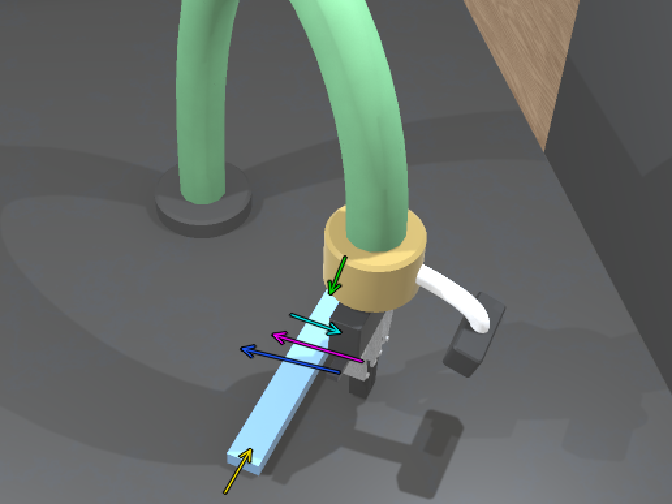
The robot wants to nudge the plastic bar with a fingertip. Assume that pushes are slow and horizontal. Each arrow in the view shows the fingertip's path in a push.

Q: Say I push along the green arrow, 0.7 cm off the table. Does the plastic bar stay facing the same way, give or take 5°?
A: Yes.
